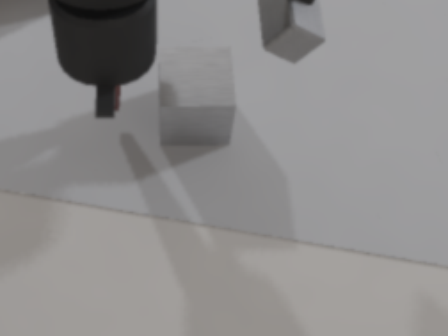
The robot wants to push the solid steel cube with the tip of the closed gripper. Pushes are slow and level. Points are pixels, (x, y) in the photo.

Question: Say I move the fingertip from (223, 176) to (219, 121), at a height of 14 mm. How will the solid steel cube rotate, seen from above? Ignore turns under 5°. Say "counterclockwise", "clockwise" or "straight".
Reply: counterclockwise
